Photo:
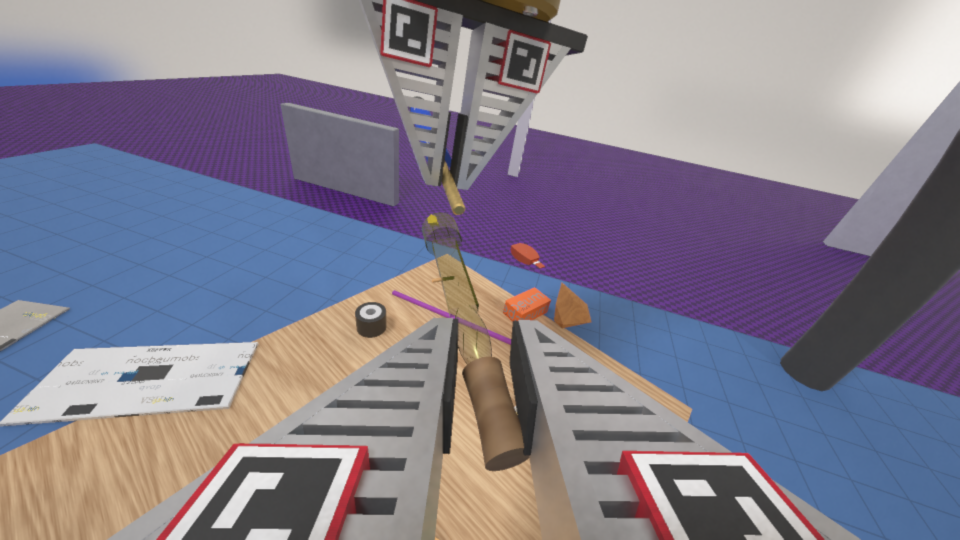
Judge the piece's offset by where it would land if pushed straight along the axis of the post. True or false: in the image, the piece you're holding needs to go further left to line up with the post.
False
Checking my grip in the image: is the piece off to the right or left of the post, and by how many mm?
Left, 9.1 mm
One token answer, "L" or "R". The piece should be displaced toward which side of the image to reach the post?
R
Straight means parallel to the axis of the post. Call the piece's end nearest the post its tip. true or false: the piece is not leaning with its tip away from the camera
false
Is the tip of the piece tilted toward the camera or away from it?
away
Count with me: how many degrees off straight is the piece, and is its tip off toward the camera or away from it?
2 degrees, away from the camera.
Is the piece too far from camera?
Yes
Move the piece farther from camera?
No
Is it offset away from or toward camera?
Away
